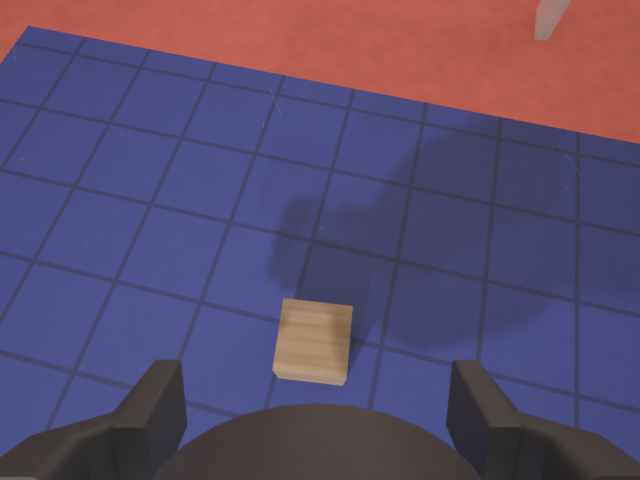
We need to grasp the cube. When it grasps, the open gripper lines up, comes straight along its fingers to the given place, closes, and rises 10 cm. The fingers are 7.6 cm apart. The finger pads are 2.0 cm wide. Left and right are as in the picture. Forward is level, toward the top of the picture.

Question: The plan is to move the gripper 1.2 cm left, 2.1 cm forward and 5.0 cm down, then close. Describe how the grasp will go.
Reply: It's held firmly, and lifts cleanly.

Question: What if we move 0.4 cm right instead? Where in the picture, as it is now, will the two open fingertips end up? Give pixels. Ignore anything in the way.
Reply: (198, 393) and (461, 393)
